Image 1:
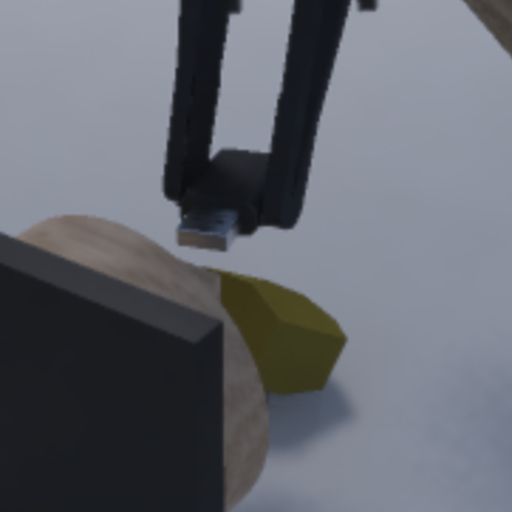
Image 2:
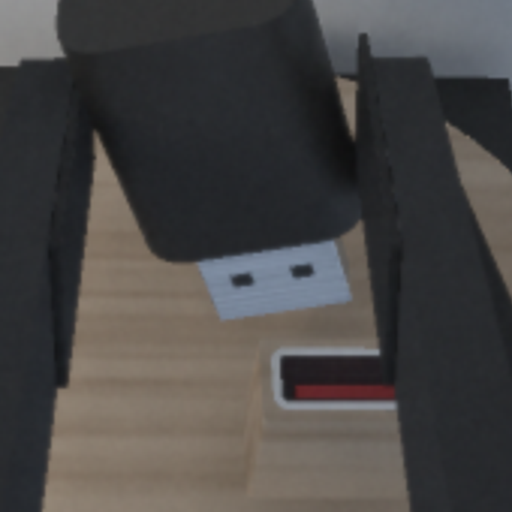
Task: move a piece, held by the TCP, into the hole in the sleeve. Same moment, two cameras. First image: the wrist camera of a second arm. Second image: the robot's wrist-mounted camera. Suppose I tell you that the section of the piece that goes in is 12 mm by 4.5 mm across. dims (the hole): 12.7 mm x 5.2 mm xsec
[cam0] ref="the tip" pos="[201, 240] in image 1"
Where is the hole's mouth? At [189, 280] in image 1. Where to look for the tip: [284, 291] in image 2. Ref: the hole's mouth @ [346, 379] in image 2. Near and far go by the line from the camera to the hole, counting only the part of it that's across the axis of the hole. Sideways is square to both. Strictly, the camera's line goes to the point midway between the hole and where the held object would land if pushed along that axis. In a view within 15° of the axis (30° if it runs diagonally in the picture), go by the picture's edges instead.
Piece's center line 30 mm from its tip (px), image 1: [240, 182]
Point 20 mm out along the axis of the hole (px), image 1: [243, 240]
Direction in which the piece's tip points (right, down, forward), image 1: [-0.24, 0.50, -0.83]
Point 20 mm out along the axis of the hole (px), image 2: [378, 259]
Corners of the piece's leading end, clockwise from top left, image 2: [218, 280], [349, 261], [352, 302], [219, 322]
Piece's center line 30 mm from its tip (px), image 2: [204, 71]
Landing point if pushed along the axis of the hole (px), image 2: [267, 377]
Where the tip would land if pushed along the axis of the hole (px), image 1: [160, 269]
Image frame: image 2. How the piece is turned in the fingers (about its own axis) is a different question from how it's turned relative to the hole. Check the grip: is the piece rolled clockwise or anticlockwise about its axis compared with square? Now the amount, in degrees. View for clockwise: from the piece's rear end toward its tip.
Anticlockwise, 1 degree
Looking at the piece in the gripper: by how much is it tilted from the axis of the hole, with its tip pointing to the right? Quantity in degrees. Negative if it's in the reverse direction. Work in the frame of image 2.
18
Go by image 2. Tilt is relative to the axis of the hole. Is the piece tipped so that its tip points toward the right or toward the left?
Its tip points toward the right.
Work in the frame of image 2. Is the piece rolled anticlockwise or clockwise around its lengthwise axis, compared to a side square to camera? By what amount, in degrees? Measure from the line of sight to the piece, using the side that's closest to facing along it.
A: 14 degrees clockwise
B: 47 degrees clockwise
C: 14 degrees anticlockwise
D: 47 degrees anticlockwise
A
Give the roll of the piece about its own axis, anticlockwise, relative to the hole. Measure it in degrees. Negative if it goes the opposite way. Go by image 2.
-2
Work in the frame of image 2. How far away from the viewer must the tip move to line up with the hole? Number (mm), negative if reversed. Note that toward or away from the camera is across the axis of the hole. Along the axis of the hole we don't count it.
2.0
